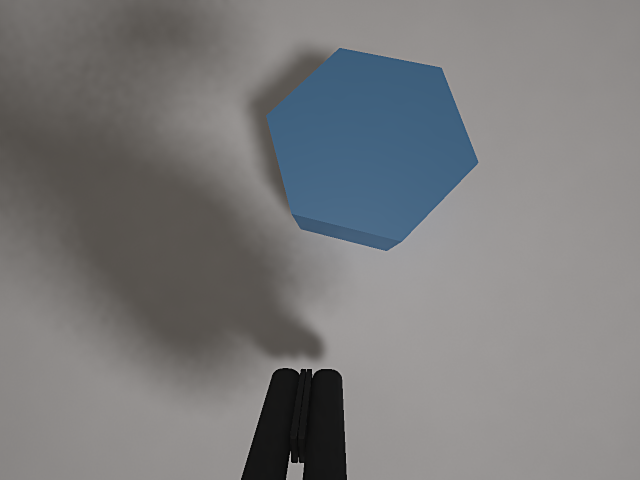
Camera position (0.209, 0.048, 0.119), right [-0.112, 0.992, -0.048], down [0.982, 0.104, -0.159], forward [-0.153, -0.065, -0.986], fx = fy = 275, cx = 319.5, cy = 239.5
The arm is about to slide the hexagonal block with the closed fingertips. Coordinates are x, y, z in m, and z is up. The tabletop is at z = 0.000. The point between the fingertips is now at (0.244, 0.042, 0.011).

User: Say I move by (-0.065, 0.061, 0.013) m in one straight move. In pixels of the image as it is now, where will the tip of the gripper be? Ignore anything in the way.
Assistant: (500, 215)

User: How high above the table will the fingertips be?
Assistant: 0.023 m

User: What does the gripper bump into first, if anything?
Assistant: Nothing
